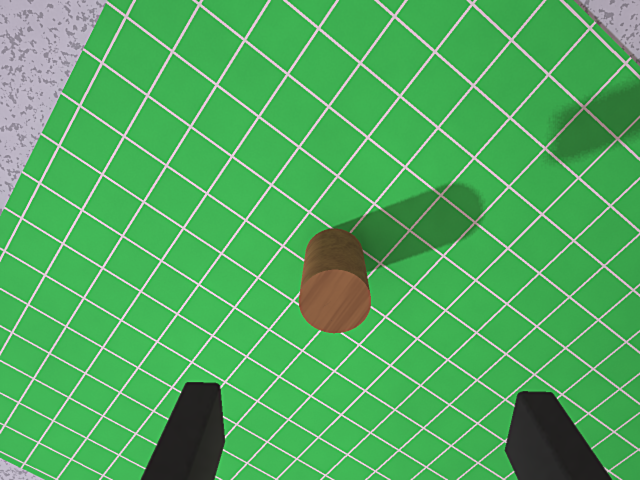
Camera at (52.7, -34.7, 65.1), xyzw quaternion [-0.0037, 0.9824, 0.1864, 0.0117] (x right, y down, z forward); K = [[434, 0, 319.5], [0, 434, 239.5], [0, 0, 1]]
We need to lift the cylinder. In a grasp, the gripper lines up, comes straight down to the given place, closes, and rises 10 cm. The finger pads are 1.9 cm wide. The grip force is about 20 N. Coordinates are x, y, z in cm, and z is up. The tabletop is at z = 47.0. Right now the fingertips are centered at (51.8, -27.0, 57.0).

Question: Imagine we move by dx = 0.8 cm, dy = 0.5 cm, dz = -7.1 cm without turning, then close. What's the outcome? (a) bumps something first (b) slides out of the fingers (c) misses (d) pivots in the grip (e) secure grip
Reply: e

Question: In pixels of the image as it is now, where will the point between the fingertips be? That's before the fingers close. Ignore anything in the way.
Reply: (332, 292)

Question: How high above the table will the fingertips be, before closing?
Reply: 2.8 cm

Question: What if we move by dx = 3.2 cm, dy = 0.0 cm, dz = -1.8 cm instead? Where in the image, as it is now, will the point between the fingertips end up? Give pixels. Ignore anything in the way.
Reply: (247, 364)

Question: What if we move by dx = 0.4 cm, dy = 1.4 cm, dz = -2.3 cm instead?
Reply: (344, 396)

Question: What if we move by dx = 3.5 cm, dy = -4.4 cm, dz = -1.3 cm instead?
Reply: (217, 221)

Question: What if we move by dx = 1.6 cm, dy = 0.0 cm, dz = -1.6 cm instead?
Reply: (303, 371)

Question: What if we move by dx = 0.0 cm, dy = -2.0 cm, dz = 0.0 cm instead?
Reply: (369, 344)

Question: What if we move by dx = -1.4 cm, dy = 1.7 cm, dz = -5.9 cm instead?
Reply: (390, 336)

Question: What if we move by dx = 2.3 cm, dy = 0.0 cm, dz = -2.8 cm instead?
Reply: (283, 346)

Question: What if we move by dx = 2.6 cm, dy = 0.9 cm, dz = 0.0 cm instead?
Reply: (258, 443)
